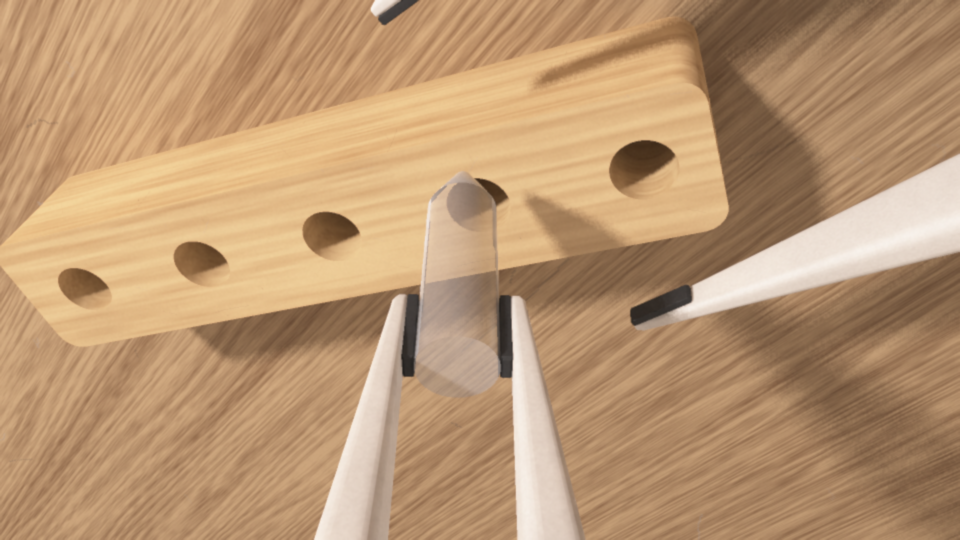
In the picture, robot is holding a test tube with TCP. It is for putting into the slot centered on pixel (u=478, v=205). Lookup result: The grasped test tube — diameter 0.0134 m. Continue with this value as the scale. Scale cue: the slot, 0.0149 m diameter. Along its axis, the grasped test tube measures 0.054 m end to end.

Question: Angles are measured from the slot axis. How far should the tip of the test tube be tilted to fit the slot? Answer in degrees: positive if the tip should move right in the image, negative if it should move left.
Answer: +7.7°

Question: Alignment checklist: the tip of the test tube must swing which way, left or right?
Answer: right

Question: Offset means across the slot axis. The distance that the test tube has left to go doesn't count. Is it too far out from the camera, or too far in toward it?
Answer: Too far in toward the camera, 15 mm.

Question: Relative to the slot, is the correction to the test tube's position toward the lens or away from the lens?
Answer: Away from the lens

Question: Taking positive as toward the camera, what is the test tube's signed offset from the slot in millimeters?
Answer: +15 mm

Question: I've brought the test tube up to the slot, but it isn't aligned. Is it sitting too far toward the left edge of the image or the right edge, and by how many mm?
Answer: The left edge, 5 mm
